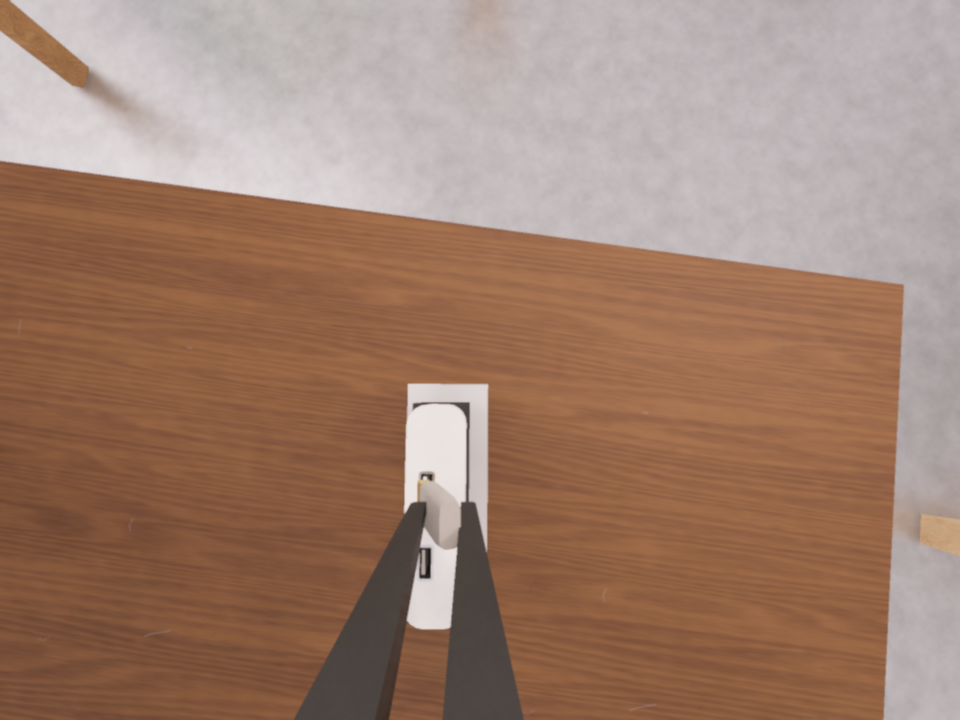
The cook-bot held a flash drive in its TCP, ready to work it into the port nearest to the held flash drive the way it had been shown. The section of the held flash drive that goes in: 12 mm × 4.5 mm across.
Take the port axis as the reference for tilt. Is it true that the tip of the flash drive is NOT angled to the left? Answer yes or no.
no
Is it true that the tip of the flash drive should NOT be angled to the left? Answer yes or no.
yes
